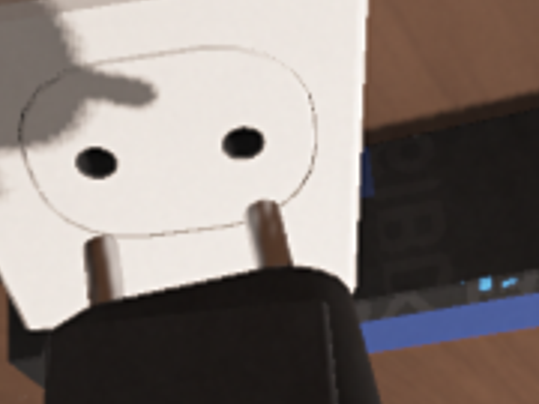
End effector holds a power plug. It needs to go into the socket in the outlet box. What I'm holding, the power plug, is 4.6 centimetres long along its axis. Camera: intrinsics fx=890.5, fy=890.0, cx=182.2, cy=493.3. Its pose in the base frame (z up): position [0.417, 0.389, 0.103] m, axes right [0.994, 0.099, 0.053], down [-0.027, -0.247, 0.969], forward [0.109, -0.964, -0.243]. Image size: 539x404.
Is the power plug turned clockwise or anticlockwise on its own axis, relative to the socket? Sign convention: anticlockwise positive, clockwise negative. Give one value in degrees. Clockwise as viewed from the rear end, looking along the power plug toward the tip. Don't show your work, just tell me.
1
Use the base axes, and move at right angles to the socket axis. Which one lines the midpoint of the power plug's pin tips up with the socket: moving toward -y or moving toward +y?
-y
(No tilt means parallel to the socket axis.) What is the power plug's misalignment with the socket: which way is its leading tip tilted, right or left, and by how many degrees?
Left, 6 degrees
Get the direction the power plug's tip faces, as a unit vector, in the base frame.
[-0.06, -0.20, -0.98]
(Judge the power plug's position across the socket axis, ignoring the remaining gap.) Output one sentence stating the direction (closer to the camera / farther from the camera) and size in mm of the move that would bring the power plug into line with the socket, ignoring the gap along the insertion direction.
Move it 4.6 mm farther from the camera.
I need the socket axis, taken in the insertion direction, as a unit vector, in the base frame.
[0.04, -0.18, -0.98]
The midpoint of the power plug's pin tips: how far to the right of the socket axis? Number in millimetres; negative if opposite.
1.0
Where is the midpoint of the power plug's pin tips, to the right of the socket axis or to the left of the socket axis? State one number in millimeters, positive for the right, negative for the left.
1.0
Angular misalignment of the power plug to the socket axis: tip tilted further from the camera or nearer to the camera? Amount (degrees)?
1° further
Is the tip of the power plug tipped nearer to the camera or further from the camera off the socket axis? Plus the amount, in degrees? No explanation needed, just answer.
1° further
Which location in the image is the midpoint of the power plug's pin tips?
[180, 227]
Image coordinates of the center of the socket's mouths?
[169, 153]
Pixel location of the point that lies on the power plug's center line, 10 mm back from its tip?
[192, 296]
